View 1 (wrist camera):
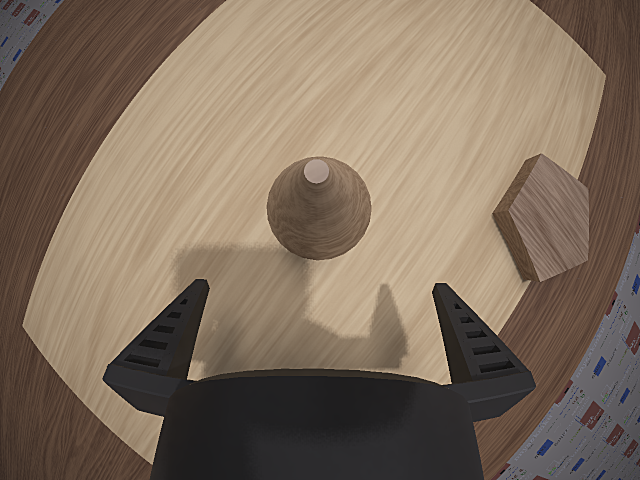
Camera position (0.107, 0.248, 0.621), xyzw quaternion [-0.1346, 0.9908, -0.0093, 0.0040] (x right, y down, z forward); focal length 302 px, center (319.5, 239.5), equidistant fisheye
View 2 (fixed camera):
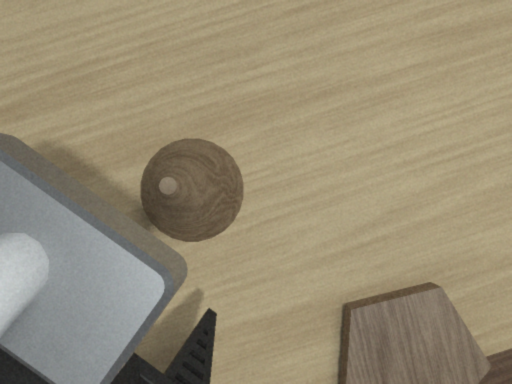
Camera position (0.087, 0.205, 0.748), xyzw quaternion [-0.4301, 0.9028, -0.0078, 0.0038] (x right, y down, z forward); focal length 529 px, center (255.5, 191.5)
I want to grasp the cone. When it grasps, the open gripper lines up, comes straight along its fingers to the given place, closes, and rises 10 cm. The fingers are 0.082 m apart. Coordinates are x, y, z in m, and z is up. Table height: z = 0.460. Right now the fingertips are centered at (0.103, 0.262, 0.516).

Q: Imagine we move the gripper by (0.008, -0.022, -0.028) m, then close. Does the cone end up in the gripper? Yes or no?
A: No

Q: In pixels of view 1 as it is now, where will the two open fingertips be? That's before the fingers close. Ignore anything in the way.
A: (226, 225) and (408, 228)
